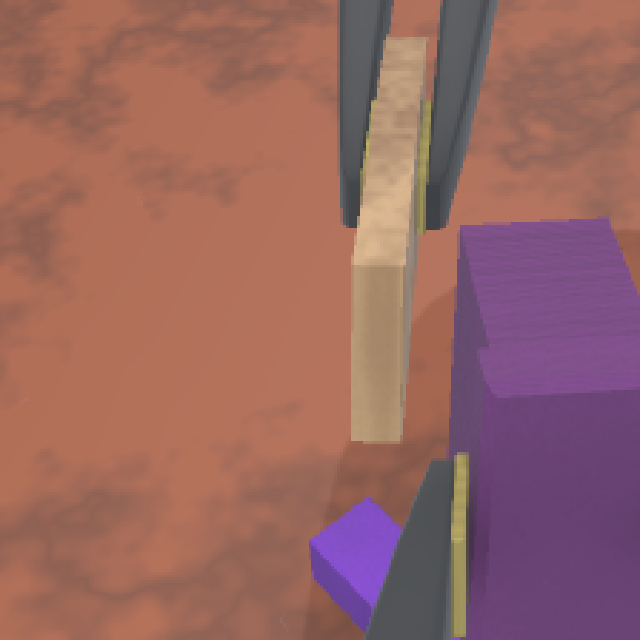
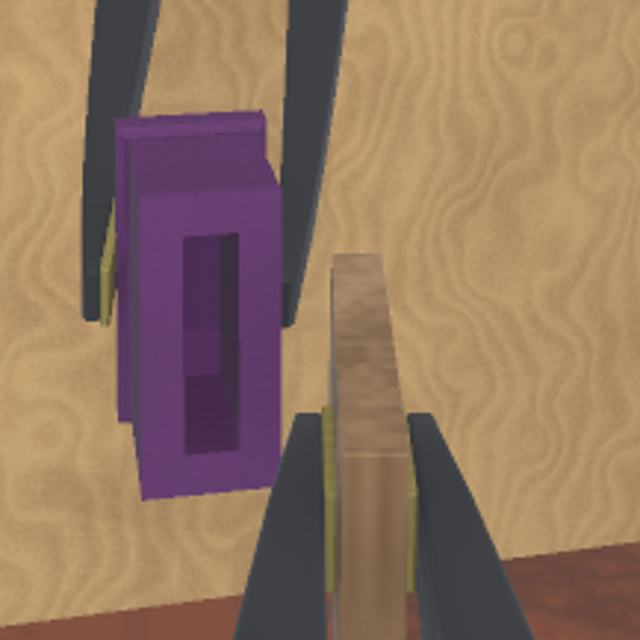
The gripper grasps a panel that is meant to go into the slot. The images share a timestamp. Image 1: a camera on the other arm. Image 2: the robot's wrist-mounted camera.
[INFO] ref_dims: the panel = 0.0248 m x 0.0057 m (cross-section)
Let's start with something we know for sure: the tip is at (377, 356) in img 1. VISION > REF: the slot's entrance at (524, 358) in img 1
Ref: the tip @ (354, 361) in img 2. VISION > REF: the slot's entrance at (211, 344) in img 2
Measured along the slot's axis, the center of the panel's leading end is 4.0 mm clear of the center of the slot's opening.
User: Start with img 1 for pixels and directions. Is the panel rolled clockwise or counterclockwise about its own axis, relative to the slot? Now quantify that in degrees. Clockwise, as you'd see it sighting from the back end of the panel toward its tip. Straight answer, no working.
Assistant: Clockwise, 1°
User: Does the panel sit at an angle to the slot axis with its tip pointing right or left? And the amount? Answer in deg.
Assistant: Left, 10°
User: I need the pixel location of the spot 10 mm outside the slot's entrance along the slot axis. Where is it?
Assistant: (509, 301)
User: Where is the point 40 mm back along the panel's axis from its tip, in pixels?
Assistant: (400, 150)
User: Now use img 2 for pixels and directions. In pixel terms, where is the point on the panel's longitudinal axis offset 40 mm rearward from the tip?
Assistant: (368, 544)
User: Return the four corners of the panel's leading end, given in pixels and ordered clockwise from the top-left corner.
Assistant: (331, 253), (381, 253), (377, 469), (327, 469)
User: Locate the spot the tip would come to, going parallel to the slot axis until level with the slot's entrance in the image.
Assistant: (347, 346)
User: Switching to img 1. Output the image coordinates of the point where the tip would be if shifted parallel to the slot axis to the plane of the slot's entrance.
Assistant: (380, 380)
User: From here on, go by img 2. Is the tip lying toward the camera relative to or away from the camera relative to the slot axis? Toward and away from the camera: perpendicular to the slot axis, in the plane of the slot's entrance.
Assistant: Away
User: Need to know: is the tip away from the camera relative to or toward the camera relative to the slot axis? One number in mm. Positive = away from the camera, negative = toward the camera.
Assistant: +6.6
